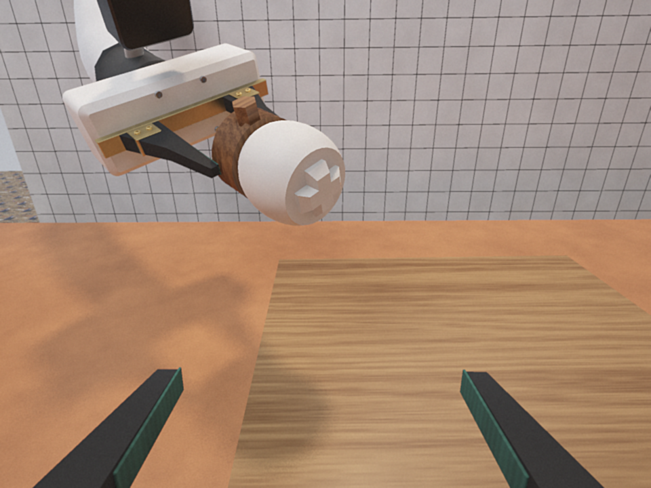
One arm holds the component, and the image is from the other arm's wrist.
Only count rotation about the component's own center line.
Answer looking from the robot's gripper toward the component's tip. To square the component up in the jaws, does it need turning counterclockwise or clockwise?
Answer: counterclockwise

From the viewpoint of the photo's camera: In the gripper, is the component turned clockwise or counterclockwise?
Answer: counterclockwise

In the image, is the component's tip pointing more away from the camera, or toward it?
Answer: toward

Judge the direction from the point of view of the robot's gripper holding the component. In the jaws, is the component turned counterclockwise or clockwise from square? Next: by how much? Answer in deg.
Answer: clockwise, 5°
